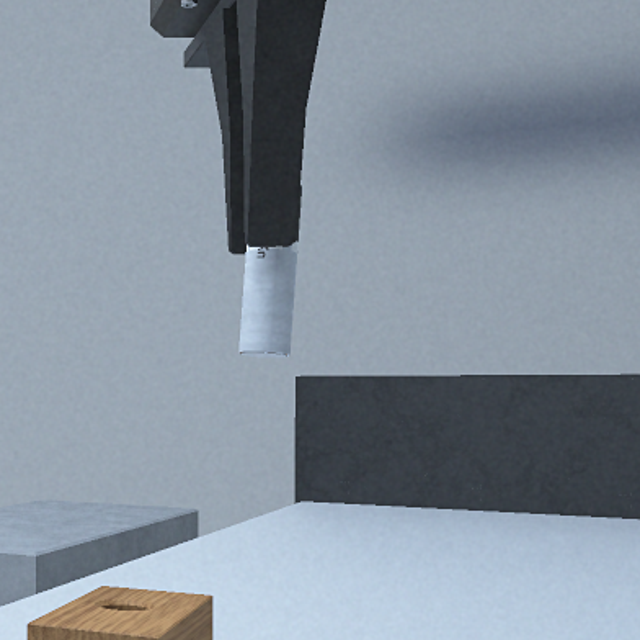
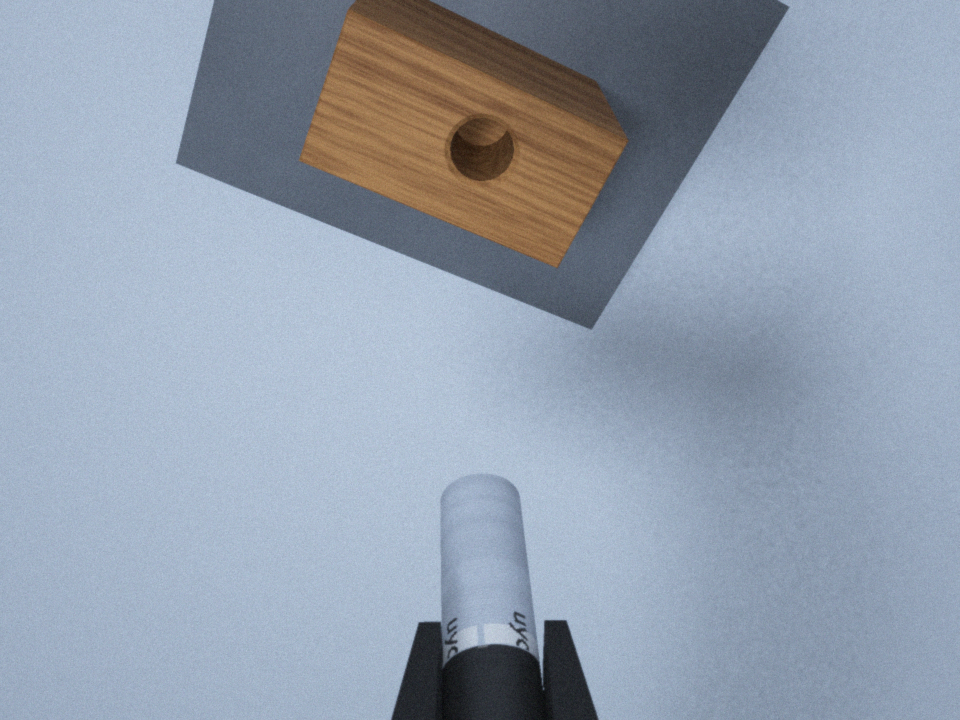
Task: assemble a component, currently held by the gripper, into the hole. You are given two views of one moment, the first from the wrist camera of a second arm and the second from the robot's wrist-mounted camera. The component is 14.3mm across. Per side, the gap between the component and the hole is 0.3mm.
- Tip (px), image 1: (264, 355)
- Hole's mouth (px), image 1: (124, 605)
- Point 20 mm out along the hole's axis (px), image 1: (125, 536)
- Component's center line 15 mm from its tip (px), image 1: (267, 304)
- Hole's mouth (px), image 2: (482, 151)
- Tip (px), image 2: (480, 499)
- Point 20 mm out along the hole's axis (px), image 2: (482, 181)
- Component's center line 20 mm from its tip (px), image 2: (486, 594)
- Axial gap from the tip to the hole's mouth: 74 mm
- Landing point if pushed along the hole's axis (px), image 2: (479, 302)
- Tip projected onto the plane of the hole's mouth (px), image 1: (262, 607)
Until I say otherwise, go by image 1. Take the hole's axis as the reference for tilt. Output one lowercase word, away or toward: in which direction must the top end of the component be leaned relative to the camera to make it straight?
toward
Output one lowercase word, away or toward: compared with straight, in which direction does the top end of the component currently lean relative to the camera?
away
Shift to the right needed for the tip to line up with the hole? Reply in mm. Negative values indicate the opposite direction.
-39
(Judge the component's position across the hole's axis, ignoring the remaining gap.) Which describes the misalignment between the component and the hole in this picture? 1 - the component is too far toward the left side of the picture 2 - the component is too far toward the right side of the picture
2
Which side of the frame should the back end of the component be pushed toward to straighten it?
Left
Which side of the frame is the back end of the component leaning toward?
Right
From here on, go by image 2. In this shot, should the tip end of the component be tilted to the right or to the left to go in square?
It should be tilted to the right.
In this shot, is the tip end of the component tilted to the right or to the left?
It's tilted to the left.
